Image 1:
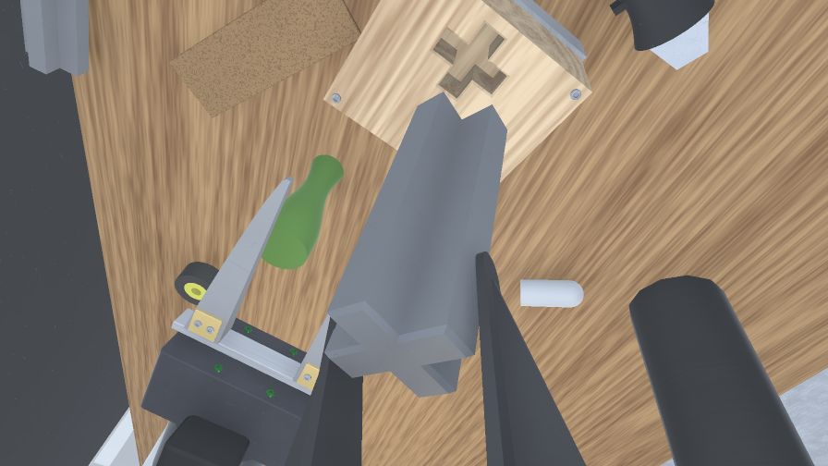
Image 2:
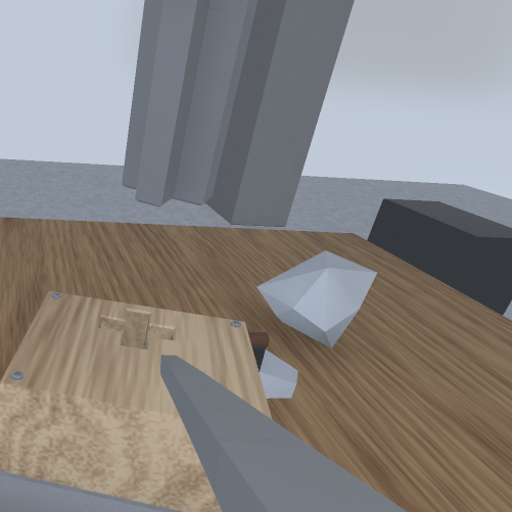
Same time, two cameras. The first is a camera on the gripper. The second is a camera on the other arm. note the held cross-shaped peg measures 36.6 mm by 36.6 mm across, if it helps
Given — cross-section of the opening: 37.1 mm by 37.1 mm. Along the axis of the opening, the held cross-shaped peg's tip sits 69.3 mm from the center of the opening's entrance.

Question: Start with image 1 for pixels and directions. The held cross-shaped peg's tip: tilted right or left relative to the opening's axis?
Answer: Right
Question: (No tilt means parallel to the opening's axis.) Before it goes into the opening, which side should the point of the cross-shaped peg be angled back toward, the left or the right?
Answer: It should be angled back toward the left.
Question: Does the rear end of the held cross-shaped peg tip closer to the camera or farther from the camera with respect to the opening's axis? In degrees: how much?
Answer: Farther, 4.9°
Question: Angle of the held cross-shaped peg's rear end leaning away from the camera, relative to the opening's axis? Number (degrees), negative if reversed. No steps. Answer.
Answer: 4.9
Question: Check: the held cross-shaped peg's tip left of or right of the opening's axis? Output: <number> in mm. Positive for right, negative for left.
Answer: 0.8
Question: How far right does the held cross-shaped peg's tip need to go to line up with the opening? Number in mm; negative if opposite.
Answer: -0.8
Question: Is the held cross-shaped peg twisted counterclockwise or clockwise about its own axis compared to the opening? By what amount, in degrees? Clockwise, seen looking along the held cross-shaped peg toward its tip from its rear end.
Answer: Clockwise, 21.3°
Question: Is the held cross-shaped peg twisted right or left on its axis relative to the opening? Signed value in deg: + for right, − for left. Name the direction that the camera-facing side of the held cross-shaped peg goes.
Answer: 21.3
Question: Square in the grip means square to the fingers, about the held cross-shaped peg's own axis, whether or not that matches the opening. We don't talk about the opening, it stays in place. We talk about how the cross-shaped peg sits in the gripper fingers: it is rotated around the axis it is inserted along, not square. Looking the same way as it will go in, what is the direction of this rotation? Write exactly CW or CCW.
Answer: CCW
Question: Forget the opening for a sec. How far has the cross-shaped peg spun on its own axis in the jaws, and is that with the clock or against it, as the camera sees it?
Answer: 9.6 degrees against the clock
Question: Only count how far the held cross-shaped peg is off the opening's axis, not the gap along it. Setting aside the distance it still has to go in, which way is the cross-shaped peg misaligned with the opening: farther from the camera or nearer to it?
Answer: Farther
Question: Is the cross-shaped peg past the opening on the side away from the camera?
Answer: Yes
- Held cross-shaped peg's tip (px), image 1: x=457, y=136
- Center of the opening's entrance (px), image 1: x=470, y=63
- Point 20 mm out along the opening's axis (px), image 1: x=466, y=78
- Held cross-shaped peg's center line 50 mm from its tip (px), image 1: x=432, y=223
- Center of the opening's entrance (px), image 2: x=136, y=327
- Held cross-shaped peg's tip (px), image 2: x=165, y=193
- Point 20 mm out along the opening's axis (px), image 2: x=142, y=291
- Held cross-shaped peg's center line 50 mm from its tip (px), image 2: x=188, y=63
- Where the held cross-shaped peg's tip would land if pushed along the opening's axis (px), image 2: x=141, y=331
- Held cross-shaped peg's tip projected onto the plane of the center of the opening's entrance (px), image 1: x=470, y=71
